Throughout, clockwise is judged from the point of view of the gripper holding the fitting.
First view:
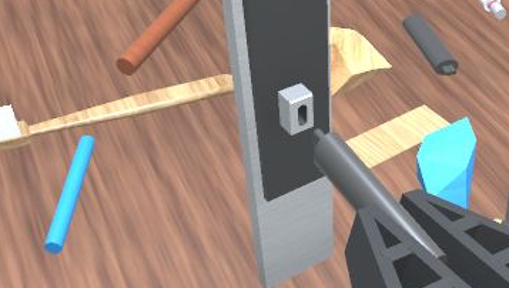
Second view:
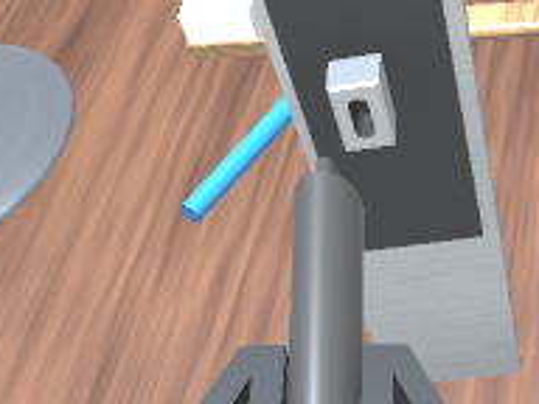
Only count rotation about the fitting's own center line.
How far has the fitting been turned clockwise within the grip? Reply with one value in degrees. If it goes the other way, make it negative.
-13

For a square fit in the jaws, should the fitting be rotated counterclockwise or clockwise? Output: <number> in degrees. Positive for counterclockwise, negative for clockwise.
-13
